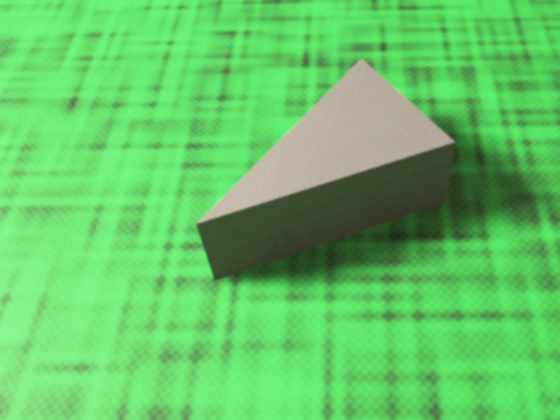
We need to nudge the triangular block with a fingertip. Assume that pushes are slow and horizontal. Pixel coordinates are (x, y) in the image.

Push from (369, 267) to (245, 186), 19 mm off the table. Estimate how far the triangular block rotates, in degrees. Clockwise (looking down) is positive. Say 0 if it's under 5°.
29
